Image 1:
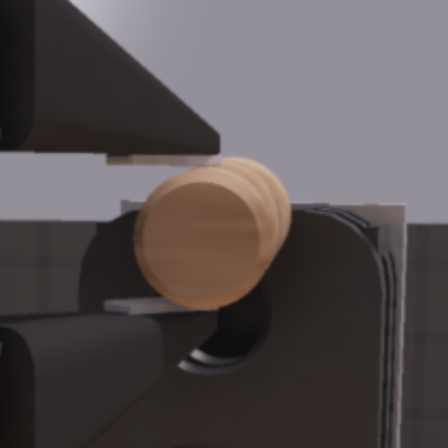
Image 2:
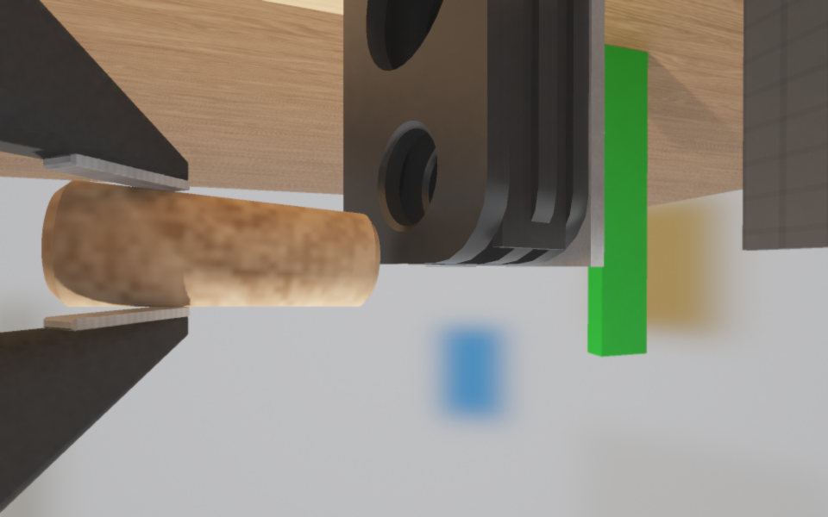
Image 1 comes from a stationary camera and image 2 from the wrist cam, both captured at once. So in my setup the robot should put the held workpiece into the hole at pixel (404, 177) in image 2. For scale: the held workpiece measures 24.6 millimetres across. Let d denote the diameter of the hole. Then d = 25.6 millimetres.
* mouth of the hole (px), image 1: (208, 311)
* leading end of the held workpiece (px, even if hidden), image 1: (233, 214)
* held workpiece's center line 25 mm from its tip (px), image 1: (222, 223)
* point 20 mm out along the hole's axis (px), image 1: (186, 320)
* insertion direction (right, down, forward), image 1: [0.27, -0.12, 0.95]
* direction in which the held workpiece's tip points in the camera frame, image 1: [0.15, -0.17, 0.97]
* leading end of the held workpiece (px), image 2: (365, 260)
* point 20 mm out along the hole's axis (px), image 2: (332, 165)
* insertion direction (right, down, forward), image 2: [0.82, 0.00, 0.57]
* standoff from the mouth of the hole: 7.7 mm
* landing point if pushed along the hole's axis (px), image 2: (390, 260)
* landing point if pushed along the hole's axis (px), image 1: (241, 213)

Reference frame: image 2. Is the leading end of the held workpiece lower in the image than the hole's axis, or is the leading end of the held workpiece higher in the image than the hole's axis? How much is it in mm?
22.8 mm lower

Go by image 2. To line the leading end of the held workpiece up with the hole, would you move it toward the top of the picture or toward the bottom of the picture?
up

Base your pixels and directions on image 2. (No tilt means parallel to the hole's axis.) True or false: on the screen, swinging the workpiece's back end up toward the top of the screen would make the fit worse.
True

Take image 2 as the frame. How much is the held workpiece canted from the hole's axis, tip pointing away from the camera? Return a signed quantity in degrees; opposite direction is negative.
-7

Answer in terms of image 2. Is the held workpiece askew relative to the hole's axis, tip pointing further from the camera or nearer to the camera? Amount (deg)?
7 degrees nearer

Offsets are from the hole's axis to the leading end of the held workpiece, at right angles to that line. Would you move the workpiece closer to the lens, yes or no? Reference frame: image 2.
Yes

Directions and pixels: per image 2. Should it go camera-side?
Yes.

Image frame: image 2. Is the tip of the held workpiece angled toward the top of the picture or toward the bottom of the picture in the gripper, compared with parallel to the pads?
down
